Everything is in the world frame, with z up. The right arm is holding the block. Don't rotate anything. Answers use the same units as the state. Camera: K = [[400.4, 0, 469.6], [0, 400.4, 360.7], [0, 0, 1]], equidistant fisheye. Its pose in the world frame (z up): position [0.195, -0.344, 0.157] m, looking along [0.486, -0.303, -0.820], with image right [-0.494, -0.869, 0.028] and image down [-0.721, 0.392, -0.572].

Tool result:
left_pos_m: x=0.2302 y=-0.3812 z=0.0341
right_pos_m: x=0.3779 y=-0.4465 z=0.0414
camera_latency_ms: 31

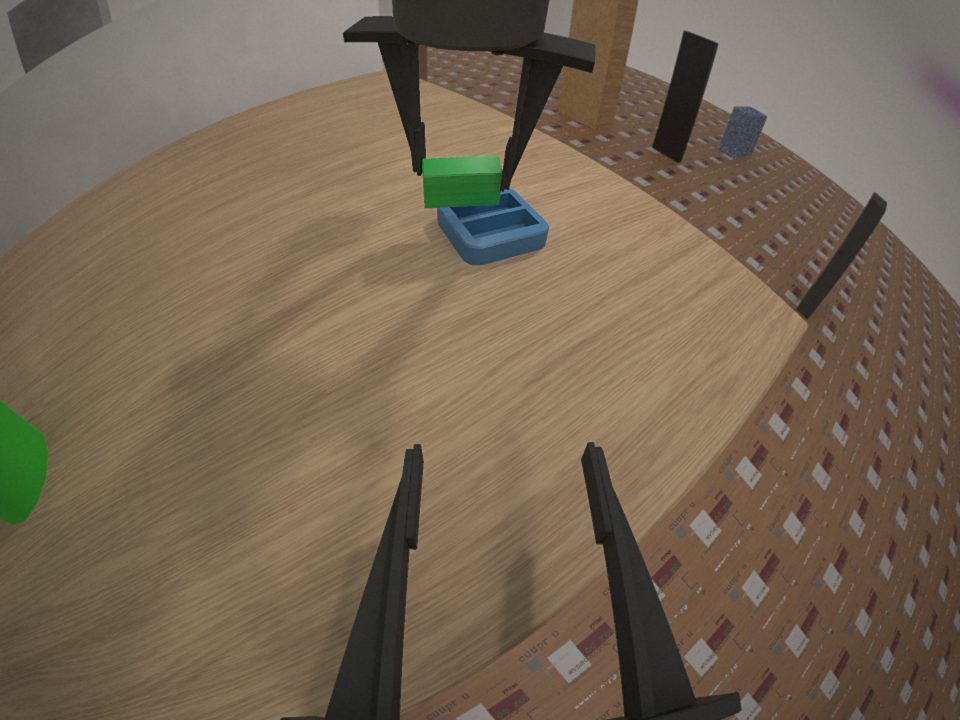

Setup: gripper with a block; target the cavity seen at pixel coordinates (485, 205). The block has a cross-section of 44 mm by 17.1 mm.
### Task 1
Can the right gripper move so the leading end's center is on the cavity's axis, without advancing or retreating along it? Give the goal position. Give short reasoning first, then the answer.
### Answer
Now at x=0.3779 y=-0.4465 z=0.0414
Move by x=0.0019 y=-0.0198 z=0.0000
x: 0.3779 + 0.0019 = 0.3798
y: -0.4465 - 0.0198 = -0.4663
z: 0.0414 + 0.0000 = 0.0414
=> x=0.3798 y=-0.4663 z=0.0414
